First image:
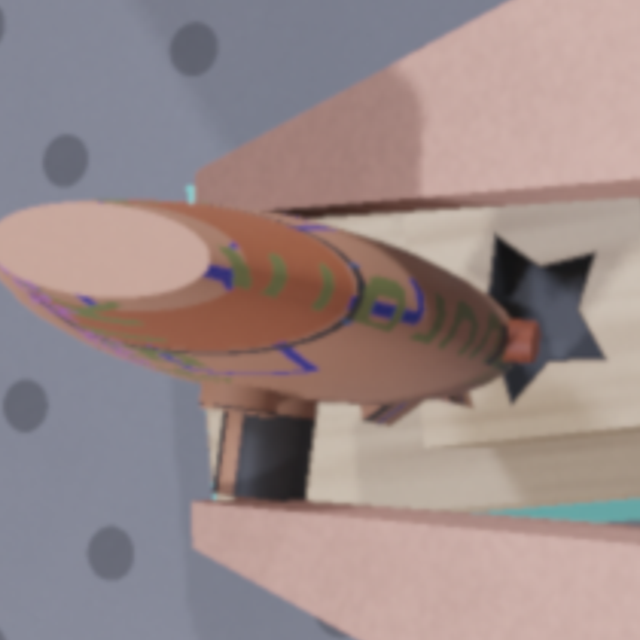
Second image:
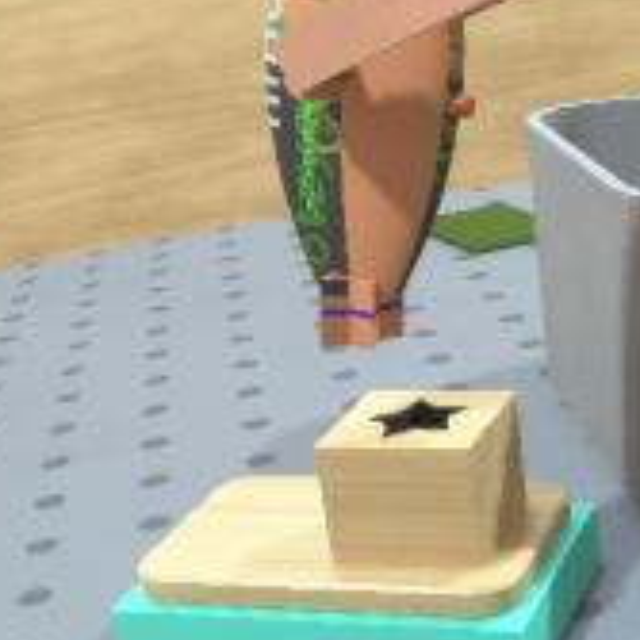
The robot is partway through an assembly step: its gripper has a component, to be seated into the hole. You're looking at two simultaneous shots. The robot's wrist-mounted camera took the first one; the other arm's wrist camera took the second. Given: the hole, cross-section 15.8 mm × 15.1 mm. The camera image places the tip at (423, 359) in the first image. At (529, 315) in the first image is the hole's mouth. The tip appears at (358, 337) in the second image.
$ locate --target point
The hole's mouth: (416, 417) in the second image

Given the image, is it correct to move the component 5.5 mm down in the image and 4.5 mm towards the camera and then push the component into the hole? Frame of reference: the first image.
Not yet. That move goes the wrong way. Tilt the component's tail end 3° down in the image and 6° away from the camera, pivoting on its tip. Turn it 12° counterclockwise, as seen from its tail end. Shift the component 5.5 mm up in the image and 4.5 mm towards the camera. Then guide it straight in.
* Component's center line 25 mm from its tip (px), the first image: (341, 332)
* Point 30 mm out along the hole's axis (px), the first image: (411, 292)
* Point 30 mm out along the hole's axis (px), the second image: (393, 219)
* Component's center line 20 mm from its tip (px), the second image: (359, 200)
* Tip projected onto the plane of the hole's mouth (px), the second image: (370, 428)
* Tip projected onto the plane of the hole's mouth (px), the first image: (476, 365)
